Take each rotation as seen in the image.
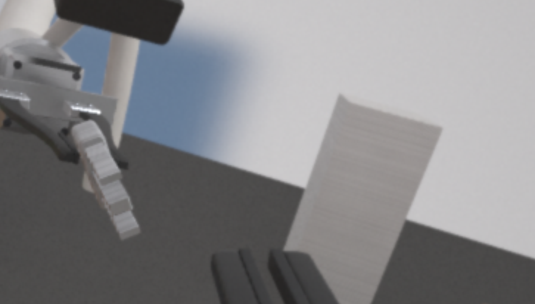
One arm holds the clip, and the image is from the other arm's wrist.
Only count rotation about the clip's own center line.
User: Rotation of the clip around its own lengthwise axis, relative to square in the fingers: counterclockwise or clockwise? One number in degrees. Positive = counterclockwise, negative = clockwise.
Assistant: +32

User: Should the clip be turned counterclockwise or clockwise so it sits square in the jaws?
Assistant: clockwise
